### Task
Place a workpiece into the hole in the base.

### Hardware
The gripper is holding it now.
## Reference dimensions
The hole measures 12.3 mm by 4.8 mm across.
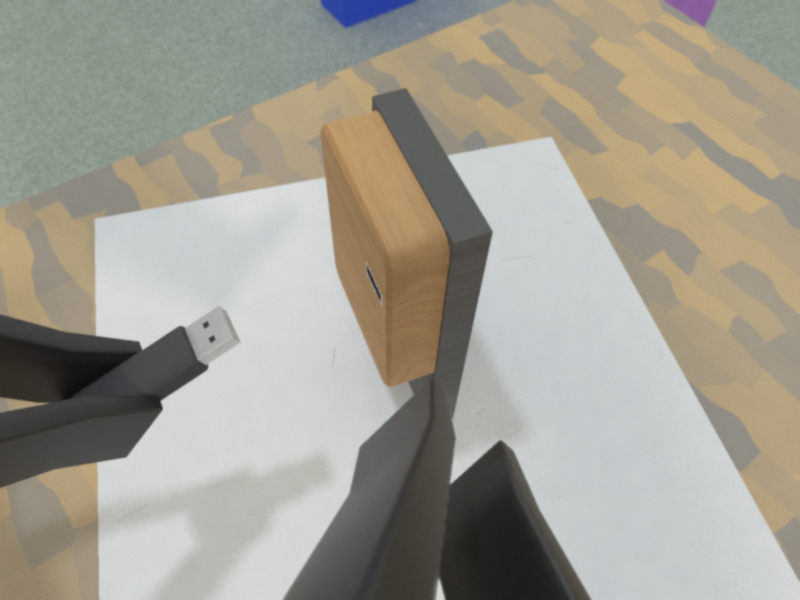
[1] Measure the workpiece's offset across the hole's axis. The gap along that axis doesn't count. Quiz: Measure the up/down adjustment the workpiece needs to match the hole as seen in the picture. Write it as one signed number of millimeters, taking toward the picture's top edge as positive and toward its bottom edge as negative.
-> -1.3 mm
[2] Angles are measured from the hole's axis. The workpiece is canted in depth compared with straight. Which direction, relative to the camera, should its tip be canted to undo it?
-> Away from the camera
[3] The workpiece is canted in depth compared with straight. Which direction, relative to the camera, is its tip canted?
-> Toward the camera
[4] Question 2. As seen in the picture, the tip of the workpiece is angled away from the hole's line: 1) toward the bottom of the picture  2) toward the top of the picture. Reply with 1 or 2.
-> 2
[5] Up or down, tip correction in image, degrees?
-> Down 15.9°
